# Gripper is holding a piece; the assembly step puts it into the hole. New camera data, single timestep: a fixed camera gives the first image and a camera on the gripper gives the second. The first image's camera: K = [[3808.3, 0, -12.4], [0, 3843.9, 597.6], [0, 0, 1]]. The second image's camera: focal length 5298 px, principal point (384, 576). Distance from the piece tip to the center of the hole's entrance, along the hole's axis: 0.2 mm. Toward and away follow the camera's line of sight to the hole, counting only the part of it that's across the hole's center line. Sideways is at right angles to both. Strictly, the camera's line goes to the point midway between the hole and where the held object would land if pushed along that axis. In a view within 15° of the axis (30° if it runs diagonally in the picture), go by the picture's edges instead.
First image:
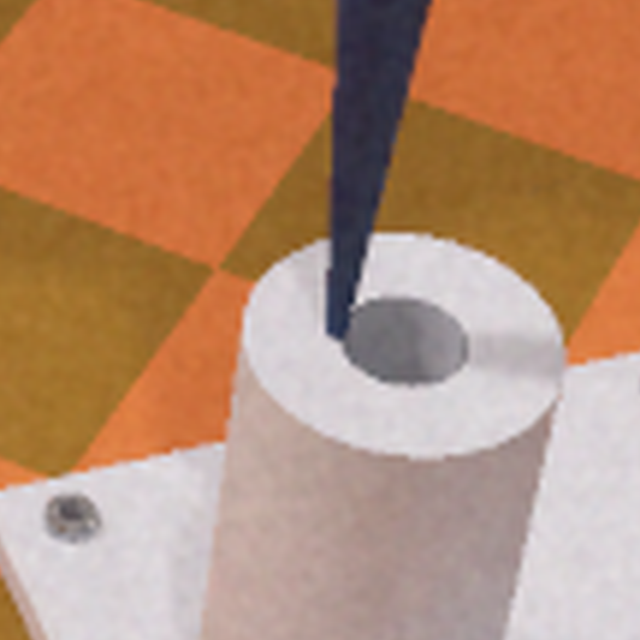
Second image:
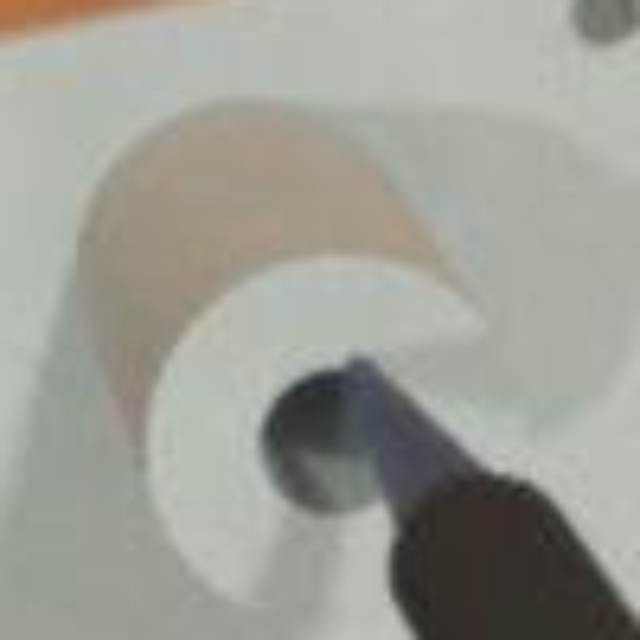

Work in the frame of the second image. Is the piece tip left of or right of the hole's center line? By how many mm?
3.0 mm right

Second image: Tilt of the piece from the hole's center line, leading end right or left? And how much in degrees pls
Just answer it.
1.0° left

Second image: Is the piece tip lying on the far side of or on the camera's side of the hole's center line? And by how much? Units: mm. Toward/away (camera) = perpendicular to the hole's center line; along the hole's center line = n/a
3.4 mm to the camera's side

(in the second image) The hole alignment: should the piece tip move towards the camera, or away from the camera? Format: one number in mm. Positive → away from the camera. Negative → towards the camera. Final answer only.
3.4

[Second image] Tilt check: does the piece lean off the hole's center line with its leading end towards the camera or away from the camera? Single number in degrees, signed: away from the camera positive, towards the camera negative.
0.2

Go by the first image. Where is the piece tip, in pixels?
(336, 332)

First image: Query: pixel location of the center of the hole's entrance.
(404, 341)

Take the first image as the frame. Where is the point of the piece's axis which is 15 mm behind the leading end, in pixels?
(361, 155)

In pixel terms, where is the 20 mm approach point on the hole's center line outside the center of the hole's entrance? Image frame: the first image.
(446, 105)

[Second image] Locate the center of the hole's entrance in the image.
(336, 441)

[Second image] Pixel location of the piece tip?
(357, 366)

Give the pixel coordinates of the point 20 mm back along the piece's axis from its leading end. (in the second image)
(421, 467)

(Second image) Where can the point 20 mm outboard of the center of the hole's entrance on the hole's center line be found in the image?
(393, 551)

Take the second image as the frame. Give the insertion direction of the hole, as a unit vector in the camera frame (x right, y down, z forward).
[-0.16, -0.31, 0.94]

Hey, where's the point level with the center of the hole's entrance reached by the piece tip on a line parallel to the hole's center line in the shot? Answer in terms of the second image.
(357, 365)

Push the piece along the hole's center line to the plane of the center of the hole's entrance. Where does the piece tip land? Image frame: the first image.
(335, 334)
